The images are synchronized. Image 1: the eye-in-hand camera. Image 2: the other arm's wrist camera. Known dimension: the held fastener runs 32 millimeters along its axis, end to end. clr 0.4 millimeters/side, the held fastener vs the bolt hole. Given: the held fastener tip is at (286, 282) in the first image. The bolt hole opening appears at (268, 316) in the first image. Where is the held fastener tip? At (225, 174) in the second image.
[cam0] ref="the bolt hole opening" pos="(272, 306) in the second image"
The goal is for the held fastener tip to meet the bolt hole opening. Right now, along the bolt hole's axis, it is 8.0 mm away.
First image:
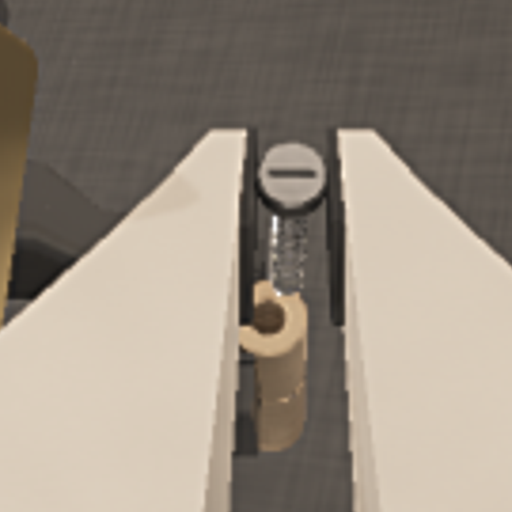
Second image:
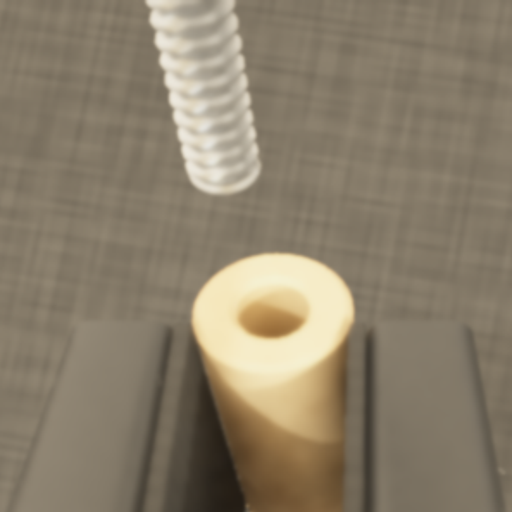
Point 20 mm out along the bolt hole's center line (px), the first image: (265, 260)
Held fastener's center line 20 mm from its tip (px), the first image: (289, 219)
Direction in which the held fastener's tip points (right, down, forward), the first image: [-0.02, 0.51, 0.86]
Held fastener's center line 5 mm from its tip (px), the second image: (208, 88)
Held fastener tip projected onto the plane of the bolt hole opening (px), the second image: (246, 280)
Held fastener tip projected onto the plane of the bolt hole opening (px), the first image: (286, 303)

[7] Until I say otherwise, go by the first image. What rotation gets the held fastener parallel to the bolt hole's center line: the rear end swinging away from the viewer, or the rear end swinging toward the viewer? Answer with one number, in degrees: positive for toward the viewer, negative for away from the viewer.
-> 0.0

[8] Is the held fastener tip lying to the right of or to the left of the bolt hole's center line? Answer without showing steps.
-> Right

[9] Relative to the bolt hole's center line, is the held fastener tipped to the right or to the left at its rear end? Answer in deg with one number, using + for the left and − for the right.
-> -1.3

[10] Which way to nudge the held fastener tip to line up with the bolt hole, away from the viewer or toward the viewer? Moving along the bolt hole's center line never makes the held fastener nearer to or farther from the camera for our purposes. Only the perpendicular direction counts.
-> Toward

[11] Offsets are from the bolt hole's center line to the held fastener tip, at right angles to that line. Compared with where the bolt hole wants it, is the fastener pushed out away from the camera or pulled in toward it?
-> Pushed out

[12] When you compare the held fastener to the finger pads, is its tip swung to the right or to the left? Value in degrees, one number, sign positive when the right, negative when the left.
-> -1.3
